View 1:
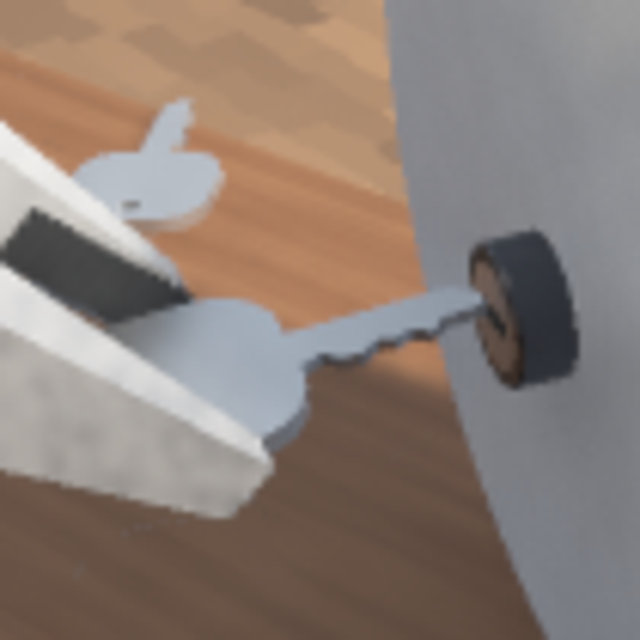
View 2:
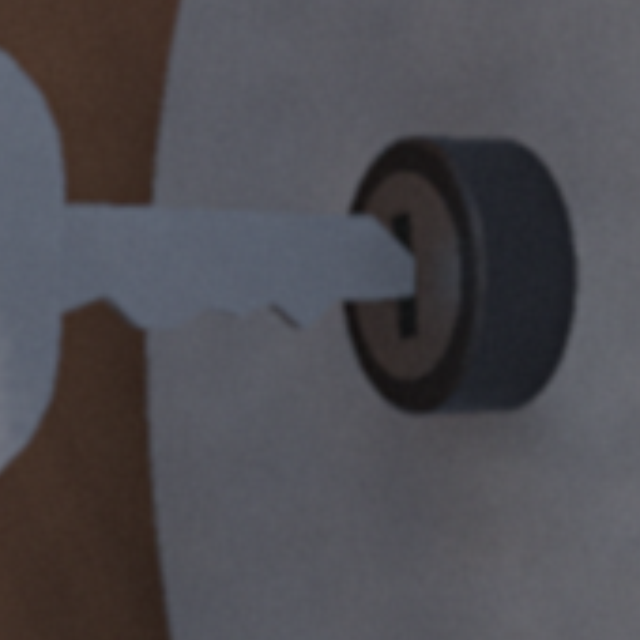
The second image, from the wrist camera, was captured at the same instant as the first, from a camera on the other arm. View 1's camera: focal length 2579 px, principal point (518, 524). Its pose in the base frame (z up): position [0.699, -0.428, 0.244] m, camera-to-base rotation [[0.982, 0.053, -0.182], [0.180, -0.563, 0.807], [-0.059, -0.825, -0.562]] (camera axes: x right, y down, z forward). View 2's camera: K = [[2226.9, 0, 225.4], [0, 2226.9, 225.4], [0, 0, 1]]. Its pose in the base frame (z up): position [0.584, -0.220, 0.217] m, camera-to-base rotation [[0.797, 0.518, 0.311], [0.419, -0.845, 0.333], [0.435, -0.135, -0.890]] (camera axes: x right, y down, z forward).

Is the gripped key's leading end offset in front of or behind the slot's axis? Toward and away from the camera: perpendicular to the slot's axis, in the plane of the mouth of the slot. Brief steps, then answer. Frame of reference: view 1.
View 1: leading end at (483, 302), slot at (493, 317)
View 2: leading end at (408, 276), slot at (405, 275)
Let g be the gap along the axis, d the offset away from view 1's camera, and s the offset downward in view 1
s ≈ -1.9 mm
In view 1 it looks 0.8 mm out along the axis: 0.96 g + 0.28 d = 0.8
In view 2 it looks 0.1 mm across the axis (down is positive): -0.8 d + 0.6 s = 0.1
Solving: g = 1.3 mm, d = -1.5 mm
So: In front
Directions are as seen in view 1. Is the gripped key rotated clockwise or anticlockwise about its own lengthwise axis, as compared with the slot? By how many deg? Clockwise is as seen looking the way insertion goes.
Clockwise, 7°
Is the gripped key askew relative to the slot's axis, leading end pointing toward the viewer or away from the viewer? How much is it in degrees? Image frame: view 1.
Toward, 5°
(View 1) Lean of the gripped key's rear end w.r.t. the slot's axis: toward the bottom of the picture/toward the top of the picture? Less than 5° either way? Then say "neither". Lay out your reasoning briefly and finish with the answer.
Leading end at (483, 302)
30 mm back along its center line: (237, 374)
If it were straight, that would be at (237, 362)
The difference has a component of 12.1 px toward the bottom of the picture
At about 8.76 px/mm, that's 12.1 / 8.76 = 1.4 mm
Its rear end leans asin(1.4 / 30) = 3° that way, so its leading end points toward the top of the picture
So: neither
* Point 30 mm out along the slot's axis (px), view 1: (249, 376)
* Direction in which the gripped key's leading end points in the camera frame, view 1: [0.94, -0.29, 0.18]
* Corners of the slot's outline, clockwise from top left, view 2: (390, 216), (411, 210), (419, 336), (399, 340)
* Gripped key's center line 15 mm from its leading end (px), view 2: (185, 269)
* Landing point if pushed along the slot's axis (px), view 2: (425, 276)
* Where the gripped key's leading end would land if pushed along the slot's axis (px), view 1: (493, 300)
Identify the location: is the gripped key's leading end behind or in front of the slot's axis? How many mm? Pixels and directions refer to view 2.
In front, 2.5 mm
